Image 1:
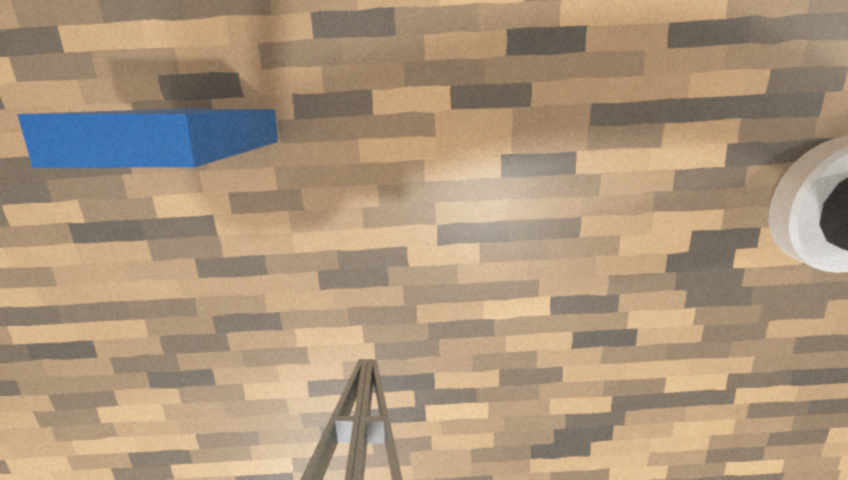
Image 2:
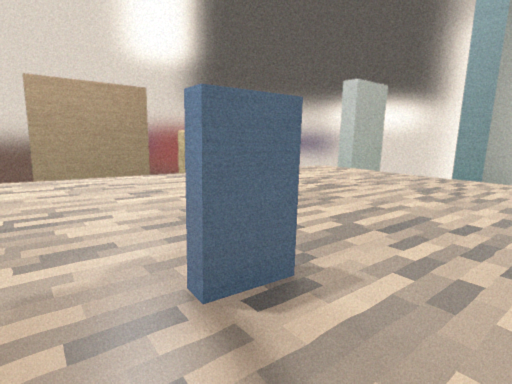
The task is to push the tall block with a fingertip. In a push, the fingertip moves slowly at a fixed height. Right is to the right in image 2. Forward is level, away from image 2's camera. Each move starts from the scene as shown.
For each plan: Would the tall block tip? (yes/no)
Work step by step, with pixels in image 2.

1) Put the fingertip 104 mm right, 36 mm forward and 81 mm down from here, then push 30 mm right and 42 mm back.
Center of mass: [245, 192]
Path: [218, 139] to [266, 142]
The push is 84 mm up, and the edge of the base is 10 mm past the center of mass.
Tipping takes table friction over about 0.1, and most tables have more.
Answer: yes

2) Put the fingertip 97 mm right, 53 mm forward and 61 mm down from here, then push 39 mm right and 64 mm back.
Center of mass: [245, 192]
Path: [209, 109] to [269, 100]
The push is 104 mm up, and the edge of the base is 10 mm past the center of mass.
Tipping takes table friction over about 0.1, and most tables have more.
Answer: yes
